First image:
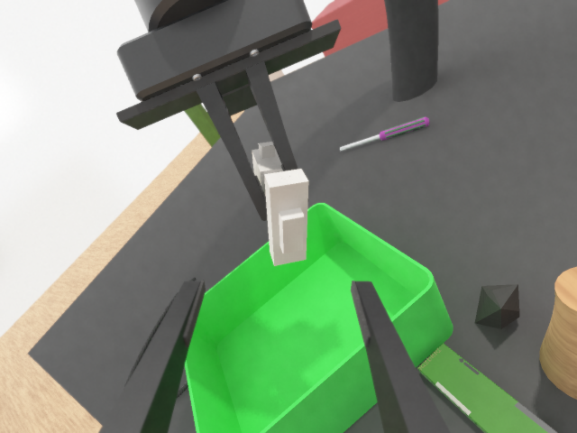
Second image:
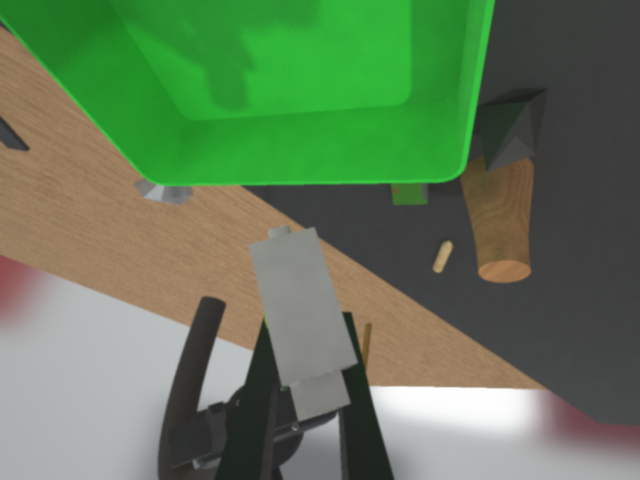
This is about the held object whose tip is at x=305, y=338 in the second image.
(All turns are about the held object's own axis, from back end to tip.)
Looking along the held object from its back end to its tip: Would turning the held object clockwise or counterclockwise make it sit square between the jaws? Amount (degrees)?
16° clockwise
